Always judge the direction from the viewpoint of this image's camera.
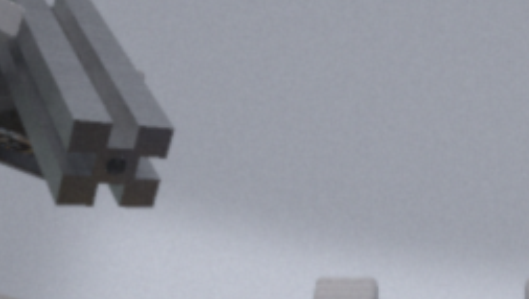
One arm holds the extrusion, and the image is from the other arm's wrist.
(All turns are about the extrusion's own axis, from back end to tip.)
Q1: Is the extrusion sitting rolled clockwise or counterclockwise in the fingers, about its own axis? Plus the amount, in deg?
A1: counterclockwise, 21°
